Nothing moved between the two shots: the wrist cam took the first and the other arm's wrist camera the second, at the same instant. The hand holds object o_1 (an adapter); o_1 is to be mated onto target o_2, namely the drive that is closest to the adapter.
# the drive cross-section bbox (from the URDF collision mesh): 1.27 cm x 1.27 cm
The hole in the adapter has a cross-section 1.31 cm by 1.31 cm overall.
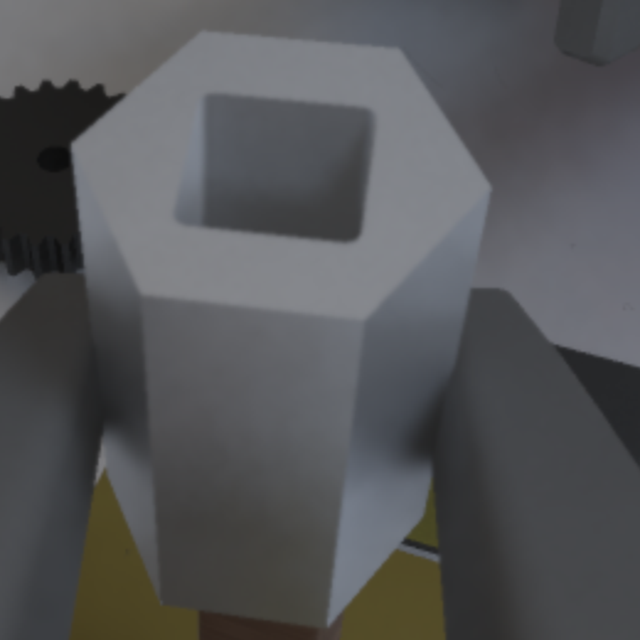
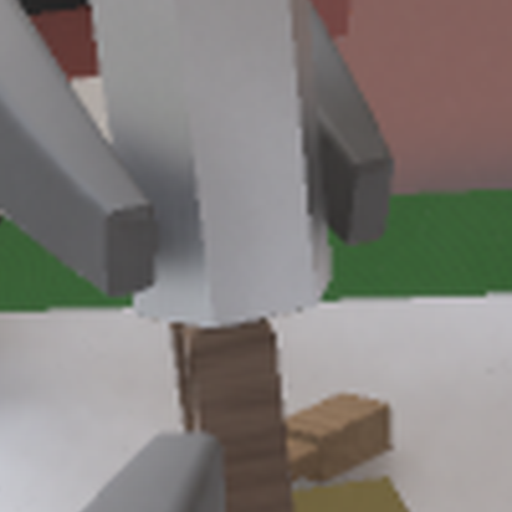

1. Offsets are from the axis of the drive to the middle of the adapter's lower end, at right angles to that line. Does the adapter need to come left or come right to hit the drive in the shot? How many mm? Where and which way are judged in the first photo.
Right, 1.7 mm

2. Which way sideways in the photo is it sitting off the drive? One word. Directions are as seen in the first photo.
left

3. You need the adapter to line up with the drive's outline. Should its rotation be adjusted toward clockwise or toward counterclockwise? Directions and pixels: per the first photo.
It should be adjusted toward clockwise.

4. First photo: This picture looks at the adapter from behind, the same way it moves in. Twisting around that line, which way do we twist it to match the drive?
Clockwise.

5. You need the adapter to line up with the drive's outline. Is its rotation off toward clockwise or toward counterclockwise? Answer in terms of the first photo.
It's off toward counterclockwise.
